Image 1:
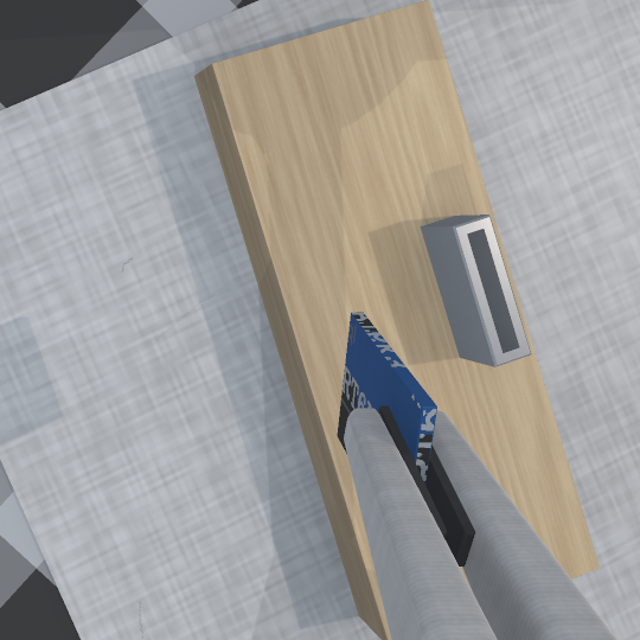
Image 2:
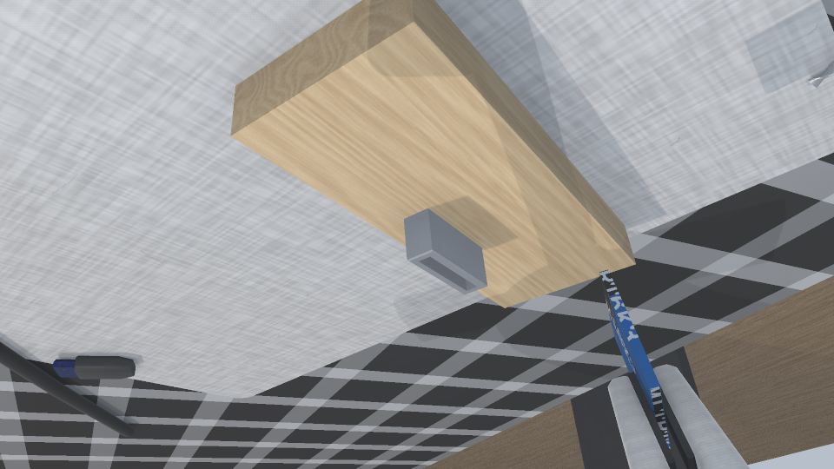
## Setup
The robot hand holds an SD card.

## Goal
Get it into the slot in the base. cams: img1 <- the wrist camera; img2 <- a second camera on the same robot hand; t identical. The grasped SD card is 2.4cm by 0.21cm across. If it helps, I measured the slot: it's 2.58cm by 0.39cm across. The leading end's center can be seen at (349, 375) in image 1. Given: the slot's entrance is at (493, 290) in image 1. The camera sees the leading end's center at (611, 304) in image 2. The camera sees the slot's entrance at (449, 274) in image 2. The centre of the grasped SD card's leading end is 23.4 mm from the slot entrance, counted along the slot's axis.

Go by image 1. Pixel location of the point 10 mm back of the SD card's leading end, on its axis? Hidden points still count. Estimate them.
(368, 404)
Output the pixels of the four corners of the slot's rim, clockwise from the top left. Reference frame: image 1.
(466, 233), (483, 228), (519, 347), (503, 353)
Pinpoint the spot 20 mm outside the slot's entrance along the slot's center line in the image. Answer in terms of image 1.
(556, 298)
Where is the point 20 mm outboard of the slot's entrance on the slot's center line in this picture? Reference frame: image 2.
(457, 339)
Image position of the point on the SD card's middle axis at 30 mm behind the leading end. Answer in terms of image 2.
(657, 412)
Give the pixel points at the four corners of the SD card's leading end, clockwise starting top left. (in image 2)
(598, 271), (608, 268), (622, 333), (614, 335)
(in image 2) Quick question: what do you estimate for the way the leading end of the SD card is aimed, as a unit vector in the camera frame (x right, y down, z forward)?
[-0.07, -0.64, 0.77]
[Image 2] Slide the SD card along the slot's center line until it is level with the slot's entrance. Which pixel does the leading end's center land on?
(589, 221)
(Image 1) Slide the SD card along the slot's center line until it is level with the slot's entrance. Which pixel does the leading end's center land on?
(300, 355)
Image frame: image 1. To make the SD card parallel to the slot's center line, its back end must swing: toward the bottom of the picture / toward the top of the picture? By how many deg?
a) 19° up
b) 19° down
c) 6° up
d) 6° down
a
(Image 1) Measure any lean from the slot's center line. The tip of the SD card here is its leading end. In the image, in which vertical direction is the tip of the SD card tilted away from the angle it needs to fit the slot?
Up
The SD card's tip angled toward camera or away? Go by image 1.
away
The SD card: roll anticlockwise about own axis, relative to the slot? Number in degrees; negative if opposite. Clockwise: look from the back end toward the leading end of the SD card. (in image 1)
-17
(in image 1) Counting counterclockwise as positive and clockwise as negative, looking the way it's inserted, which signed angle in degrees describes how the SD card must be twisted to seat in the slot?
17°
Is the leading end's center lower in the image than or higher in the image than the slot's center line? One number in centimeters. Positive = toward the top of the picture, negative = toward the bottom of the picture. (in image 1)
-2.1
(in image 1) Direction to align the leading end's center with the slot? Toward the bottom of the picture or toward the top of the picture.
up
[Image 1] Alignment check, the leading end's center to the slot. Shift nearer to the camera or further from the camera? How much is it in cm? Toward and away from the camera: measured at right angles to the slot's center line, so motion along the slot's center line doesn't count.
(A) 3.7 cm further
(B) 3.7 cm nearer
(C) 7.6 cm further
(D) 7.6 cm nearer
A
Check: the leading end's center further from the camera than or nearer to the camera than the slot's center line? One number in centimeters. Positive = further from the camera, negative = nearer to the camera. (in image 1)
-3.7
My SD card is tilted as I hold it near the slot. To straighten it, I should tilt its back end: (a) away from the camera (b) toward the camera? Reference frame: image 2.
a
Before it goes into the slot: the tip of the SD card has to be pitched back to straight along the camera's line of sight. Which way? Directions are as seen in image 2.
Toward the lens
